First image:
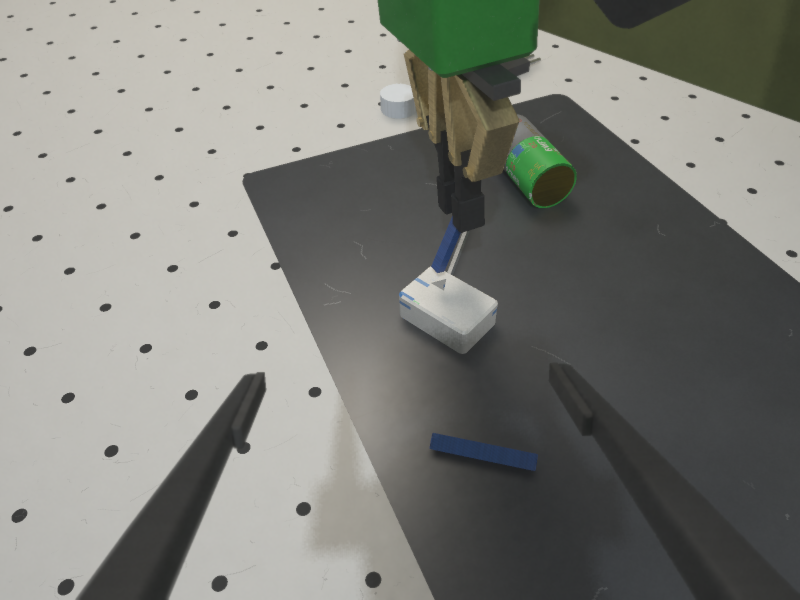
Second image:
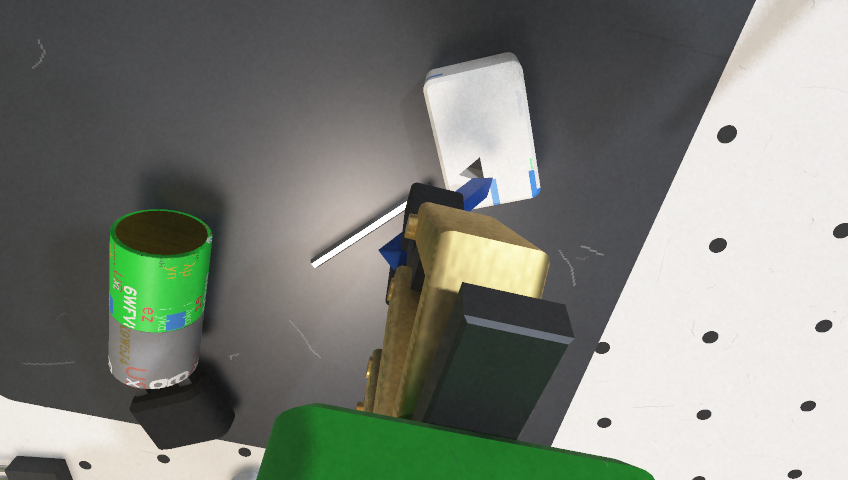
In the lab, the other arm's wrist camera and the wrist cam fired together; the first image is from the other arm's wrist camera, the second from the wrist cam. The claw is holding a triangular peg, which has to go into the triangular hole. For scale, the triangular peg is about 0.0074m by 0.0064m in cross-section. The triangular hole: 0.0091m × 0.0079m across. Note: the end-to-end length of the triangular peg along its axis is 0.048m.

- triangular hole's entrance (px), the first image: (440, 284)
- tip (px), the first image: (437, 271)
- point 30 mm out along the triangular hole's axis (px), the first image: (441, 241)
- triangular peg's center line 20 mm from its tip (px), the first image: (452, 236)
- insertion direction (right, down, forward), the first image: [0.02, 0.68, 0.73]
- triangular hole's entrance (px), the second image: (474, 171)
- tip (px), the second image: (484, 183)
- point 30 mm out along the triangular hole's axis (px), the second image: (477, 210)
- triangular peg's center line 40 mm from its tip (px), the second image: (408, 244)
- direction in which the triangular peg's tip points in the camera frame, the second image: [0.56, -0.46, 0.69]
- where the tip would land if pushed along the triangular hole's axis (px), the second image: (483, 170)
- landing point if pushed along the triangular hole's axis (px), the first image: (436, 286)
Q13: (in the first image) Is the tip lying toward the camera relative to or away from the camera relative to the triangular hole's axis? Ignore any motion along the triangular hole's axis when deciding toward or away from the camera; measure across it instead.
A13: toward
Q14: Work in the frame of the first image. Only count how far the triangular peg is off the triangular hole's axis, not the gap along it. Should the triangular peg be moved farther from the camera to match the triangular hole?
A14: Yes
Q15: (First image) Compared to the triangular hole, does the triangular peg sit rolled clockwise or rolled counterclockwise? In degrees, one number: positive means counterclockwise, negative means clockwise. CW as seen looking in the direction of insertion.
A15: -27.7
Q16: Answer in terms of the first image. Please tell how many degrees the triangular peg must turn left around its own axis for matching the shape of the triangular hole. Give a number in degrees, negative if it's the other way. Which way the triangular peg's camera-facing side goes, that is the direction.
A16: -27.7
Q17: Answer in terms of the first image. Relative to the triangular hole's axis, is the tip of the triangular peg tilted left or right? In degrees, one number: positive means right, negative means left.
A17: -20.4
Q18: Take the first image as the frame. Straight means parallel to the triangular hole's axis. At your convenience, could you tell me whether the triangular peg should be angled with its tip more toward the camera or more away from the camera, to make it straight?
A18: Away
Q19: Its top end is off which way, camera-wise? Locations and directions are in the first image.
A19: Away from the camera.
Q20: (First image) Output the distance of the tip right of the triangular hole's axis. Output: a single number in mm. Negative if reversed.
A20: -1.7
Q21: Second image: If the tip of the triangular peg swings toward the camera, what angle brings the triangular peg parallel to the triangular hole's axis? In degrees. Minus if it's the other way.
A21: -0.6
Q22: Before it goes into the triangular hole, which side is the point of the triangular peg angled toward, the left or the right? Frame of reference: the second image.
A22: It's angled toward the right.
